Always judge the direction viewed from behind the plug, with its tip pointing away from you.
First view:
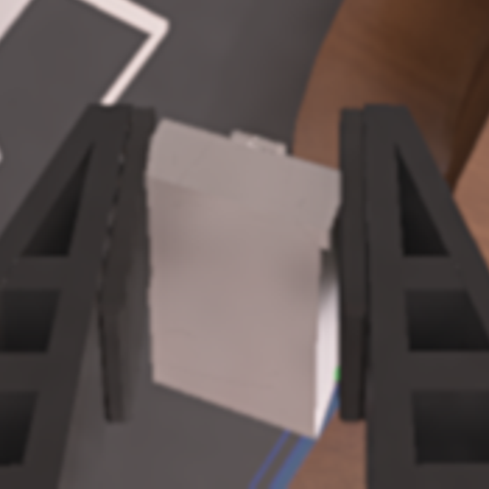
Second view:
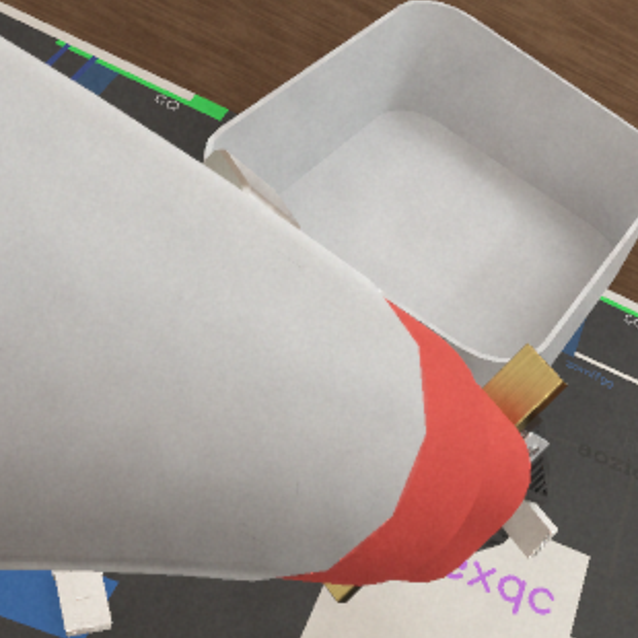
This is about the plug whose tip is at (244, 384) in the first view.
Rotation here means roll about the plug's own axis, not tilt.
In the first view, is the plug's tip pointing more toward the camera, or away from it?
Away
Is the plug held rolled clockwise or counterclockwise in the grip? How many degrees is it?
19° clockwise
